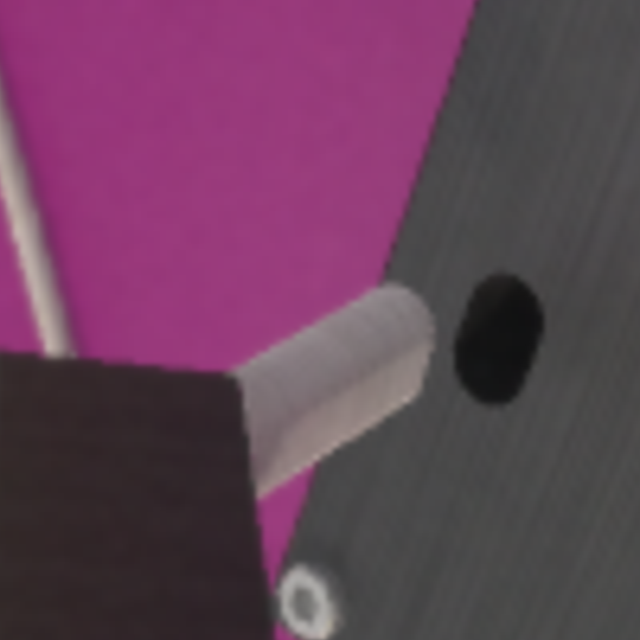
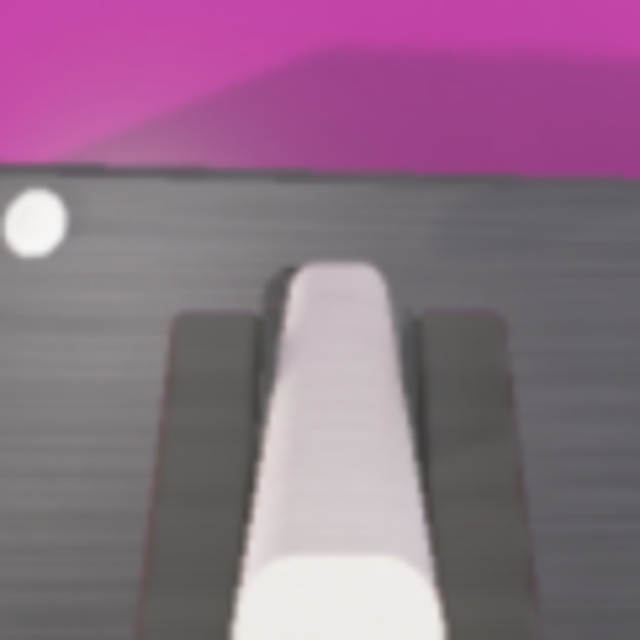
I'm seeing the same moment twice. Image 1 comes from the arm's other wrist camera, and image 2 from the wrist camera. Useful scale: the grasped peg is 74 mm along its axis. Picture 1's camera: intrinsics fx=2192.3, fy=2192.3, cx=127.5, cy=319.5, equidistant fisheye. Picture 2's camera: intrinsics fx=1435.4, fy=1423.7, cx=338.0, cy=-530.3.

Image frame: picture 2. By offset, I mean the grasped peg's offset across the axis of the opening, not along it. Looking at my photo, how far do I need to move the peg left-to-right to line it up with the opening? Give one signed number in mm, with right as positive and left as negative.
-1 mm
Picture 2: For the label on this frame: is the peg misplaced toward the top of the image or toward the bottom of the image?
Top
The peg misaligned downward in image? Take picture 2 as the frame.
No
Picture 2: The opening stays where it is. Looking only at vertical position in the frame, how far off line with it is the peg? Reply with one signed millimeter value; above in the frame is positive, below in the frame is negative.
+1 mm
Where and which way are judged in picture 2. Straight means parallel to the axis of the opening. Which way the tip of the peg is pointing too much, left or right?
It points too much to the right.
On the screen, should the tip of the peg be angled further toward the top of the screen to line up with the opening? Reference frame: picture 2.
No
